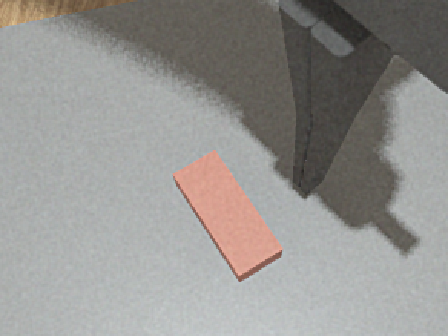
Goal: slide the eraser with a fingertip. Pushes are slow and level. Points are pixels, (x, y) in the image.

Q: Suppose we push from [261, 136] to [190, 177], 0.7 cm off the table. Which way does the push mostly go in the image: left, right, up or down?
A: left

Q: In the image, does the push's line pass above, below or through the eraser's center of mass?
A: Above it

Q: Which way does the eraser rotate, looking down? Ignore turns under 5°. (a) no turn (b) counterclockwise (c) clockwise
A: b
